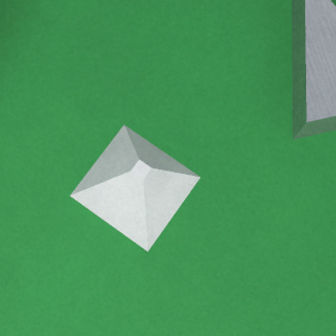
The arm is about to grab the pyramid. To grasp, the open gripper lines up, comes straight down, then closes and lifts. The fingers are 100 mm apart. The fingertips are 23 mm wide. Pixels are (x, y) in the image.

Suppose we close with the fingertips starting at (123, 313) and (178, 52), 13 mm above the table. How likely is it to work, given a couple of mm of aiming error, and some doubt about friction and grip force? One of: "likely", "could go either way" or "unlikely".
unlikely
